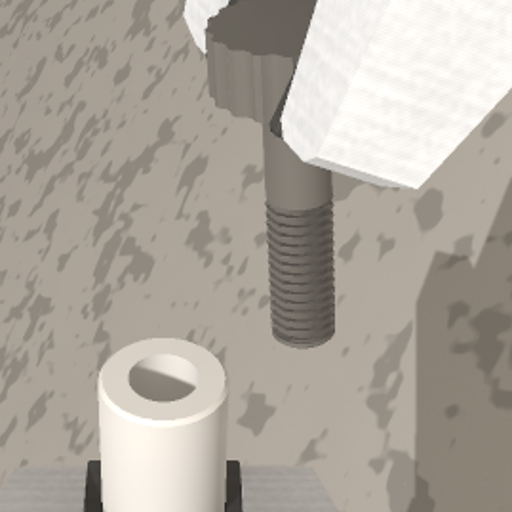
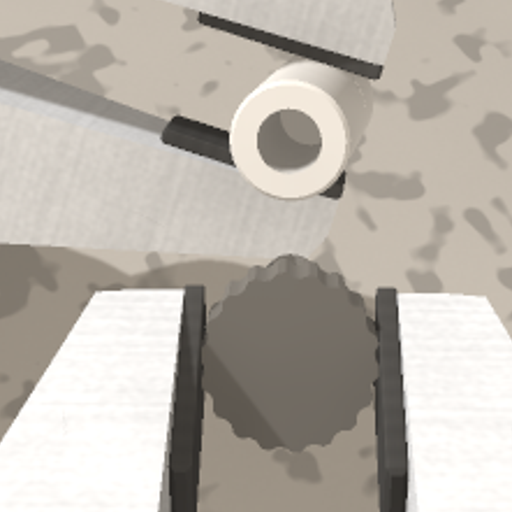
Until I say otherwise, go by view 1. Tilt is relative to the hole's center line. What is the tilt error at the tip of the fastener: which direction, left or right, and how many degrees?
Right, 5°

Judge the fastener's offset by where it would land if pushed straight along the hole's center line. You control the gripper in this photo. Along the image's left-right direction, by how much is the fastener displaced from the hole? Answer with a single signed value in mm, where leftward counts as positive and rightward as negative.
-12.5 mm

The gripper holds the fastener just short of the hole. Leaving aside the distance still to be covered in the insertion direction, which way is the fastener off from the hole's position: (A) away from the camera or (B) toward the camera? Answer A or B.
A

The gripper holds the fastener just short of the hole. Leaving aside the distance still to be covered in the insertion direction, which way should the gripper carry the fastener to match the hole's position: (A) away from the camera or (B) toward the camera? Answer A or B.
B

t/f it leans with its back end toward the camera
false
